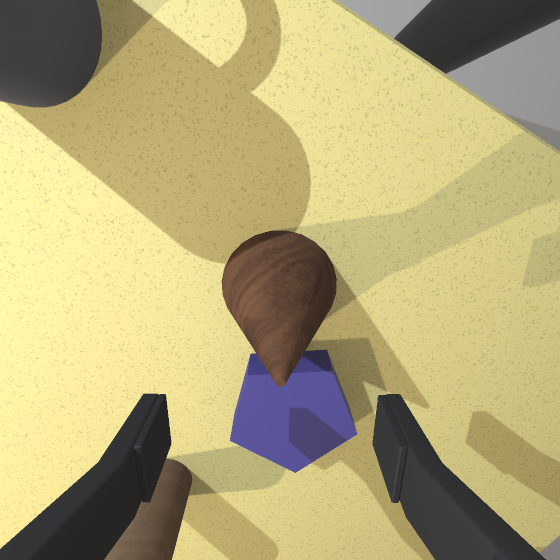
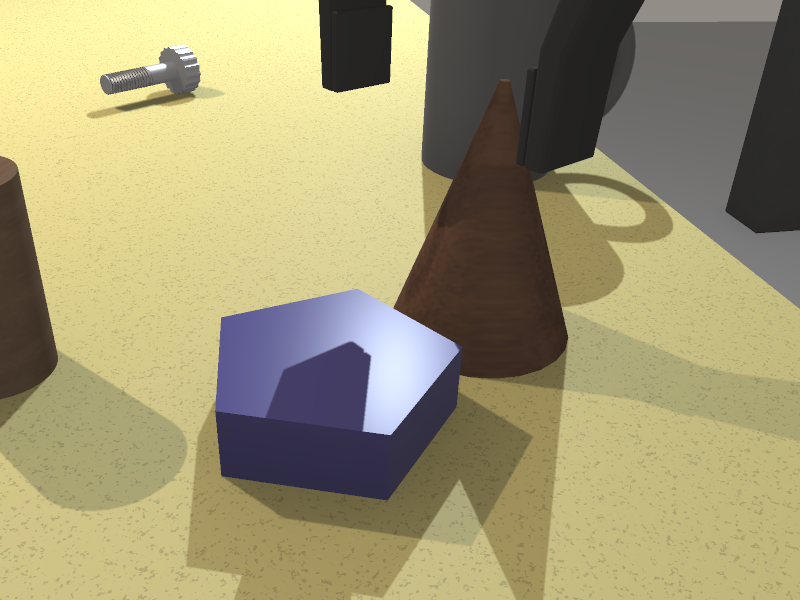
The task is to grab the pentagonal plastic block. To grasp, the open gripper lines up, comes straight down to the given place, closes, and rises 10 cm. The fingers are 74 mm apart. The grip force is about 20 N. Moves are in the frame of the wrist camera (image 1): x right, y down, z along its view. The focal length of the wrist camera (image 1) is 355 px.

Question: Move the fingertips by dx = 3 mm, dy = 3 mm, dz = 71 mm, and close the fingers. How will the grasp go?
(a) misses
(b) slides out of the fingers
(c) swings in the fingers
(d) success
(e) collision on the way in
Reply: d

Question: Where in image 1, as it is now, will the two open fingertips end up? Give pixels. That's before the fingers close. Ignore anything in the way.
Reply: [215, 374] and [347, 374]

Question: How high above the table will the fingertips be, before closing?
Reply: 12 mm
